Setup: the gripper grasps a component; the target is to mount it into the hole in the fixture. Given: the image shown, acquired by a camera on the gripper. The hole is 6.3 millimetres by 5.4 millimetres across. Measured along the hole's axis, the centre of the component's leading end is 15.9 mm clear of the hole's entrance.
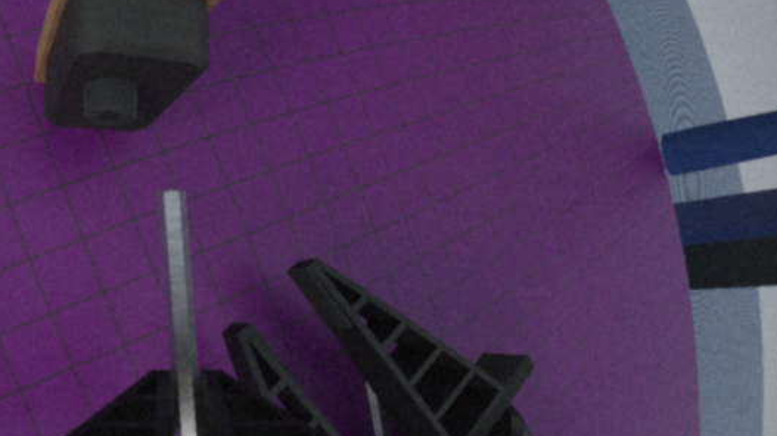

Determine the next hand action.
Swing the component's back end 5° left and 8° toward the camera, pivoting on its leading end. Roll it 18° clockwise, as seen from its back end. Shift the component 11.8 mm left and 5.1 mm away from the camera. Then slide it straight in.
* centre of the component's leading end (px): (170, 189)
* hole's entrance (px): (110, 117)
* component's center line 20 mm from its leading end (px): (178, 296)
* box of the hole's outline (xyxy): [95, 112, 124, 122]
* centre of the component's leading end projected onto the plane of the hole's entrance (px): (170, 109)
